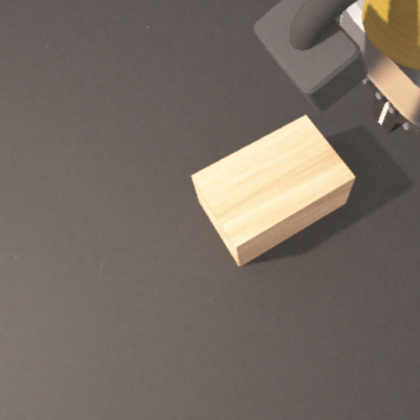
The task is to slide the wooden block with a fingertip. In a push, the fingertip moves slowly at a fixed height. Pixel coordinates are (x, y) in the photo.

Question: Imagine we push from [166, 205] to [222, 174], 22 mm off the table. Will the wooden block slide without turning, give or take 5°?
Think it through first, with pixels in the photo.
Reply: In the photo, it goes mostly right.
The center of mass is at [273, 190].
The push's line passes above the center of mass.
Pushing right, above the center of mass, turns it clockwise.
Answer: No
